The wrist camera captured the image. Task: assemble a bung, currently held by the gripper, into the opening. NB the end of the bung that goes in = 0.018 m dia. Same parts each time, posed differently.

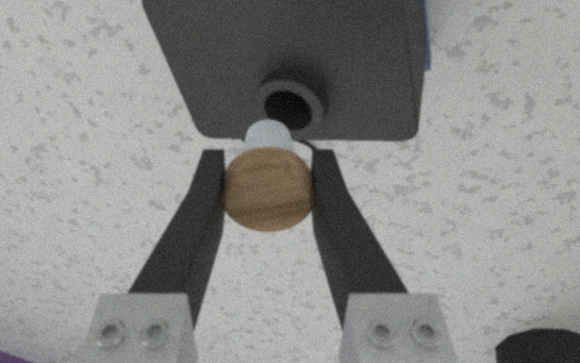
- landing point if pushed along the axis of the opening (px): x=288, y=94
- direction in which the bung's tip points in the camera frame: [0.00, -0.56, 0.83]

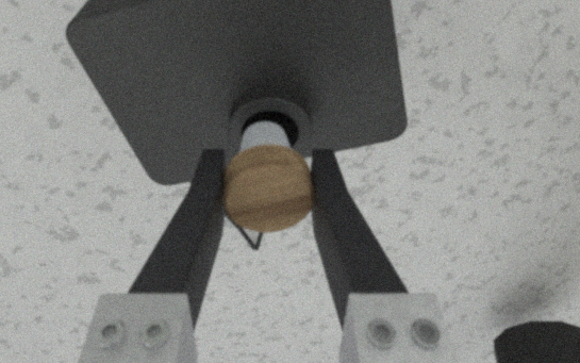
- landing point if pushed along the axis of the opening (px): x=264, y=137
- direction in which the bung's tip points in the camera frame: [-0.05, -0.51, 0.86]

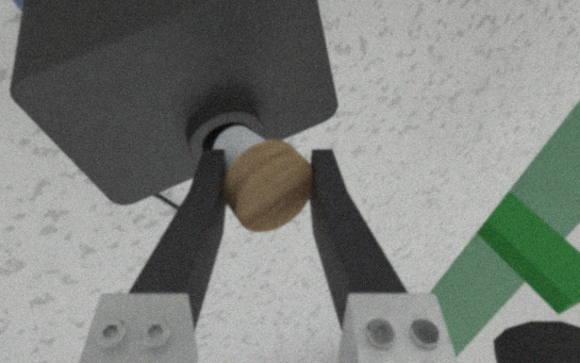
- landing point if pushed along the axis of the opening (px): x=225, y=121
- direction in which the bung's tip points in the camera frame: [-0.50, -0.40, 0.77]

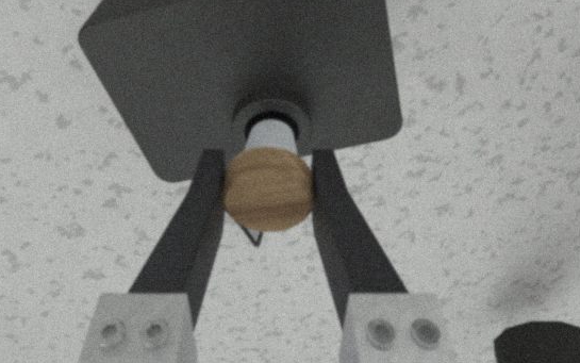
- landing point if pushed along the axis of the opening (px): x=271, y=124
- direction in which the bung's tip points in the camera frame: [0.05, -0.56, 0.83]

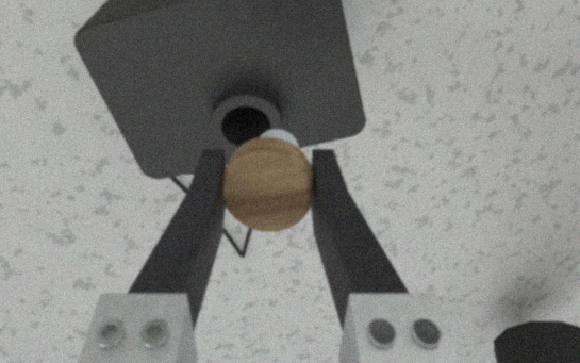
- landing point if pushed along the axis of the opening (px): x=276, y=112
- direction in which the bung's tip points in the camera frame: [0.13, -0.30, 0.94]

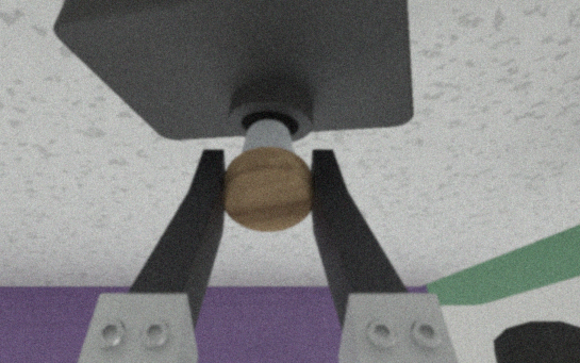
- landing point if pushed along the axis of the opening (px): x=268, y=128
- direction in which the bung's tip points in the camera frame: [0.00, -0.56, 0.83]

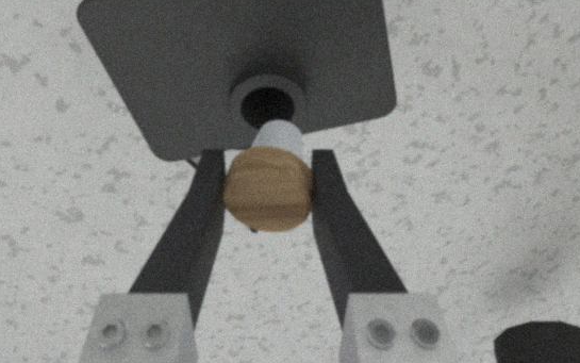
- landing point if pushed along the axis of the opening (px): x=279, y=112
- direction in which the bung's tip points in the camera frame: [0.17, -0.55, 0.82]

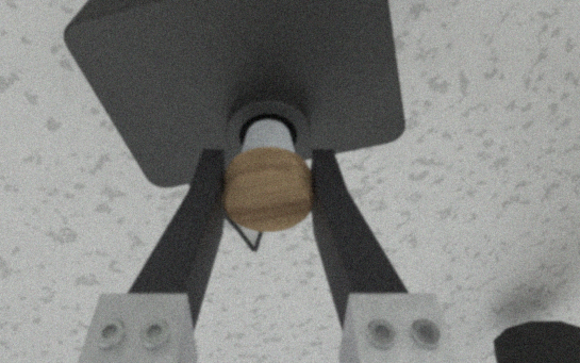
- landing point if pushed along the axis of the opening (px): x=268, y=136
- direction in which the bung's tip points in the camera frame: [0.00, -0.56, 0.83]
